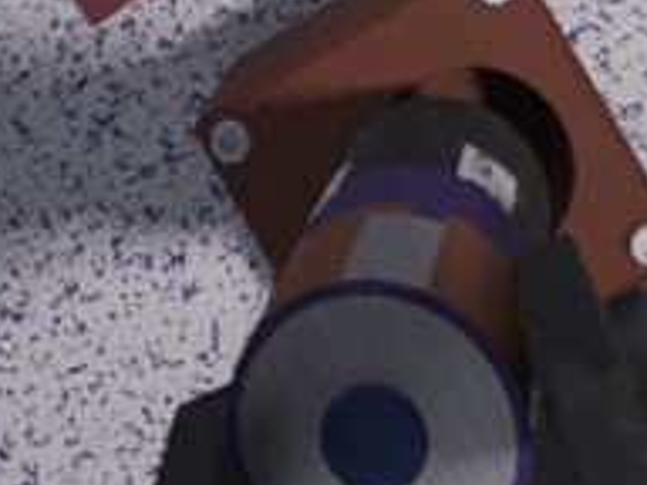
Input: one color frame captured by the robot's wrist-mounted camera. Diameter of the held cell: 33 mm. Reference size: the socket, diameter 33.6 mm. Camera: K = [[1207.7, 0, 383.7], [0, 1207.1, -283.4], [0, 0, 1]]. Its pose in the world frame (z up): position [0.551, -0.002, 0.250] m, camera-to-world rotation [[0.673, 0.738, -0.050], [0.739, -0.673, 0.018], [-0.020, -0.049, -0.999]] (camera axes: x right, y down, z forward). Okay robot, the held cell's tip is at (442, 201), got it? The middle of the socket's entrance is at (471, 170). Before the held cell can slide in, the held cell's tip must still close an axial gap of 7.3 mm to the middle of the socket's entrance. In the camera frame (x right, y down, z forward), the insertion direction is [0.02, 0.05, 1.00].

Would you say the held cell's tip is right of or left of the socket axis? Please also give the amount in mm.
Left, 5.1 mm
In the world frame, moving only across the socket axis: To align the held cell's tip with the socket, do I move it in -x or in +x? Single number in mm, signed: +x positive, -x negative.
1.5
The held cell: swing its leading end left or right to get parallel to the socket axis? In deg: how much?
Left, 8.5°
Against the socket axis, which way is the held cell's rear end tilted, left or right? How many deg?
Left, 8.5°
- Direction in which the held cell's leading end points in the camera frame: [0.16, -0.01, 0.99]
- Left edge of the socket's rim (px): (367, 182)
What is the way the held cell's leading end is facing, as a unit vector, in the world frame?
[0.05, 0.14, -0.99]
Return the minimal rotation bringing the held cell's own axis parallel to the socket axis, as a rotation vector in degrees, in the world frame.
[-8, 3, 0]
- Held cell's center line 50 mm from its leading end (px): (391, 379)
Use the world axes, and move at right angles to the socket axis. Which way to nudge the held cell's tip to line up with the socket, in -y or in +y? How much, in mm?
+y, 5.2 mm
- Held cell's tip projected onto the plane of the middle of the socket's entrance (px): (440, 185)
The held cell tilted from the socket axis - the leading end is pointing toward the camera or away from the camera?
Toward
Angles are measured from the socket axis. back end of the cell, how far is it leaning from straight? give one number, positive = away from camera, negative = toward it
+2.3°
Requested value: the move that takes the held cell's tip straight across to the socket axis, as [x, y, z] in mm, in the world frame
[1.5, 5.2, 0.0]
